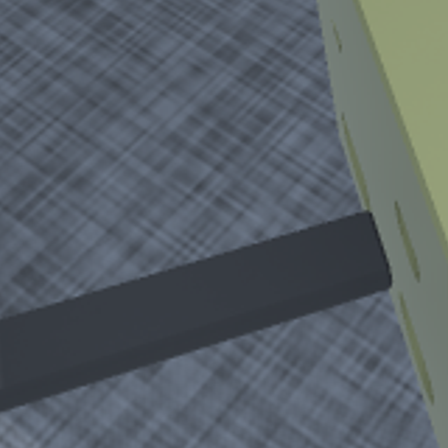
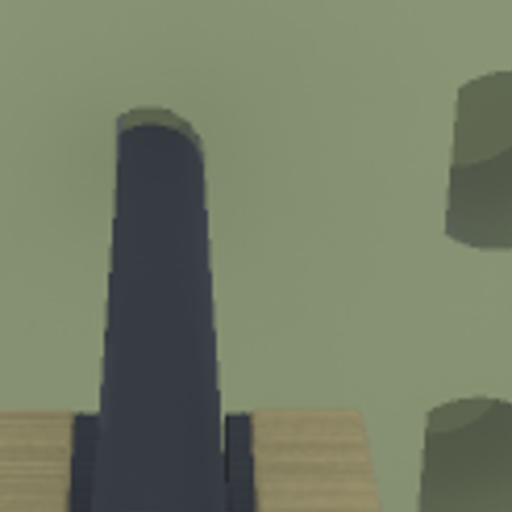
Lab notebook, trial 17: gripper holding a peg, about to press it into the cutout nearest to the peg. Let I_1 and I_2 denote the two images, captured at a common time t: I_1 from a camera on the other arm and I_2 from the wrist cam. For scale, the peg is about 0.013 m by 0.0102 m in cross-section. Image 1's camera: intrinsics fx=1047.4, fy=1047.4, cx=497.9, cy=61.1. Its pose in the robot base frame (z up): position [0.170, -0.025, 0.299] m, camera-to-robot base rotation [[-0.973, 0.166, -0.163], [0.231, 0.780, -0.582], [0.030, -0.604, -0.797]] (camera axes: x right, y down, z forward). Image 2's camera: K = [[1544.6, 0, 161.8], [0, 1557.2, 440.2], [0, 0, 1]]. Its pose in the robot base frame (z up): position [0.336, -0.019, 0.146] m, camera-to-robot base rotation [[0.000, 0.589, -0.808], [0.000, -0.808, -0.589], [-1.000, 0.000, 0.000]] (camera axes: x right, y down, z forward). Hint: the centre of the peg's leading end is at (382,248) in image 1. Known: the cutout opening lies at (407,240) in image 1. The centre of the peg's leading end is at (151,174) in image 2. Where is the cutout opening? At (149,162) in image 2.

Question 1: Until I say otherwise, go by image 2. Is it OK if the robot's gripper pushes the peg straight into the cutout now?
Yes. It's lined up and straight, so slide it straight in.
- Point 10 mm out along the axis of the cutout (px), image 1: (346,258)
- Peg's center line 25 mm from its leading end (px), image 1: (224,296)
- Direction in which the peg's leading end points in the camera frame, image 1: [0.94, -0.26, 0.23]
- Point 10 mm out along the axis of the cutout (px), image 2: (148,191)
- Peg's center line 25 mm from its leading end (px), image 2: (149,255)
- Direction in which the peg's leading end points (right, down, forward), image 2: [0.00, -0.49, 0.87]
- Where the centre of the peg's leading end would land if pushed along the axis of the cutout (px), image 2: (151,163)
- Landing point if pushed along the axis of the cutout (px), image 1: (407,240)
